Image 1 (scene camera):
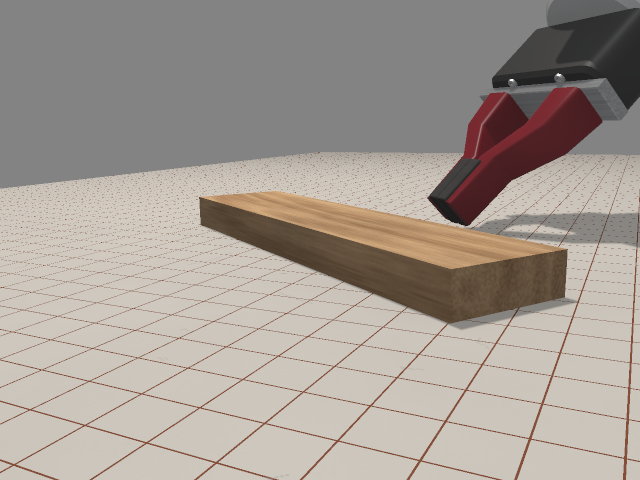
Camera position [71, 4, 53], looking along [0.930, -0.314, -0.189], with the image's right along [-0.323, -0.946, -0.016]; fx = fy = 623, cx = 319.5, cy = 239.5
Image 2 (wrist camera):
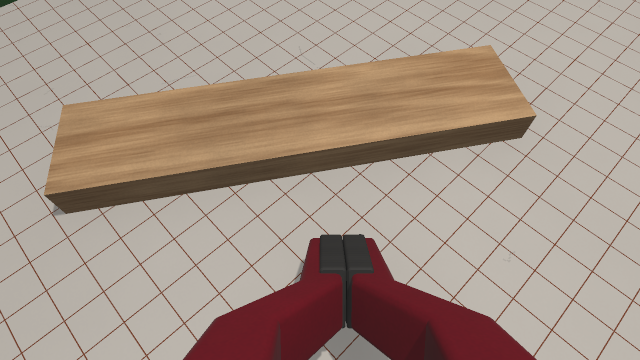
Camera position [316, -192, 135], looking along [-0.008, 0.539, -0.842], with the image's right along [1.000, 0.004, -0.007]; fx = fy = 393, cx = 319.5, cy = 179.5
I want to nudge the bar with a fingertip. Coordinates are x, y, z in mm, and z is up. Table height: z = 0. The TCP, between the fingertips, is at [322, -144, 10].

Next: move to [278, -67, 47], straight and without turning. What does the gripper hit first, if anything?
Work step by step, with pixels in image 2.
Path of the gripper's tip: [342, 259] to [217, 21]
Height above the table: 10 mm to 47 mm
Nothing is in the way.
Answer: Nothing

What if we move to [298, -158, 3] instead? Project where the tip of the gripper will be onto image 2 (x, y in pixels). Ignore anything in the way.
[268, 307]
